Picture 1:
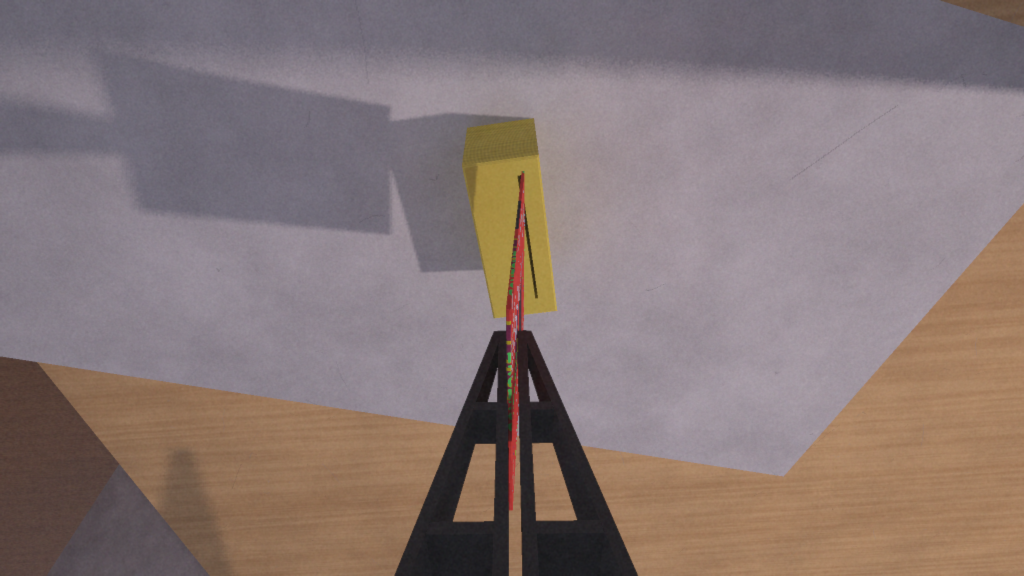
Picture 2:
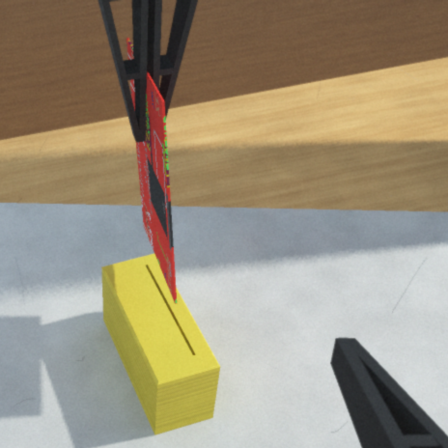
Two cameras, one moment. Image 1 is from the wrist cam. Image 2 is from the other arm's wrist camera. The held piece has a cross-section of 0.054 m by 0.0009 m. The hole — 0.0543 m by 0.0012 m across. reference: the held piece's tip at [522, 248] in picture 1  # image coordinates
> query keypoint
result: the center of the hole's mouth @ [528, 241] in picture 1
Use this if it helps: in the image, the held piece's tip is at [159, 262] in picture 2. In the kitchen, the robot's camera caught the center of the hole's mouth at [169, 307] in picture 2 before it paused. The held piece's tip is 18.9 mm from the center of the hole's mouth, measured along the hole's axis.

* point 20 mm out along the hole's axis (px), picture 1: [530, 271]
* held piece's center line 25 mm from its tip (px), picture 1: [520, 283]
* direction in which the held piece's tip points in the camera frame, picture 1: [0.05, -0.49, 0.87]
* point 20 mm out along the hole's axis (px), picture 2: [171, 274]
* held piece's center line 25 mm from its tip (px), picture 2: [155, 213]
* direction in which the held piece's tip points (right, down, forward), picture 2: [0.12, 0.76, 0.64]
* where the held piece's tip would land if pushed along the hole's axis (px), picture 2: [157, 293]
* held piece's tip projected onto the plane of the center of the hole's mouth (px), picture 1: [521, 221]

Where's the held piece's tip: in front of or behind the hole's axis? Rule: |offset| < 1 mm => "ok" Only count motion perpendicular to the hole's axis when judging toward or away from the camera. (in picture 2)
behind

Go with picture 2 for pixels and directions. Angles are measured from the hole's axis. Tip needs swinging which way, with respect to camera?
Away from the camera.

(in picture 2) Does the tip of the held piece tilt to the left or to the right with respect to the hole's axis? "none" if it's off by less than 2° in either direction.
right

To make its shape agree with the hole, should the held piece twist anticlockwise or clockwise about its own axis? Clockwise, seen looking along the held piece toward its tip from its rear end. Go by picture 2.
anticlockwise

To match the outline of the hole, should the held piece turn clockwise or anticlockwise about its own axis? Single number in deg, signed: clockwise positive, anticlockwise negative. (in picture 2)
-7.5

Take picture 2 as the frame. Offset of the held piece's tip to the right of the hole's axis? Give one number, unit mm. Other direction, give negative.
-5

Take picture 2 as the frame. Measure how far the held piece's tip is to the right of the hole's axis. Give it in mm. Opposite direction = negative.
-5

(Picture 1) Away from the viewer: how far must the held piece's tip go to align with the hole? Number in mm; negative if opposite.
9

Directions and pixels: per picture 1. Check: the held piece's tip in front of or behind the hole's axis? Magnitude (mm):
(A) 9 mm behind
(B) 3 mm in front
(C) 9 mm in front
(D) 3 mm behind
C
